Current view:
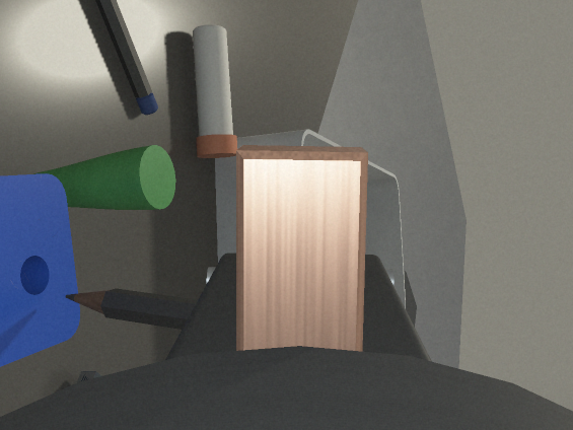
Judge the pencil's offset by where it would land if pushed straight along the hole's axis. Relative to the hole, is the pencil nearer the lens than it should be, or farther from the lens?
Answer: Farther

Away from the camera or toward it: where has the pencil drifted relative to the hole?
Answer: Away from it

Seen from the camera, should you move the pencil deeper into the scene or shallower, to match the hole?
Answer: Shallower

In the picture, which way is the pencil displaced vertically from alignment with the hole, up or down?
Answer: Down

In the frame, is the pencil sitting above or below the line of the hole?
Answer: Below

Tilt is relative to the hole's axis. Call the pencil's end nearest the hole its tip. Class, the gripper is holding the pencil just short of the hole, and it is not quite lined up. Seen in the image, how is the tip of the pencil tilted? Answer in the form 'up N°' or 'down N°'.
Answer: up 9°

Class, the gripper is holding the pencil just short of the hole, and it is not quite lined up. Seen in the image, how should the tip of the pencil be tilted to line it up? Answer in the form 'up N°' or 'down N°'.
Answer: down 9°

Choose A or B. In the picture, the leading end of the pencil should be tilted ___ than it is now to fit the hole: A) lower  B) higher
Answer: A
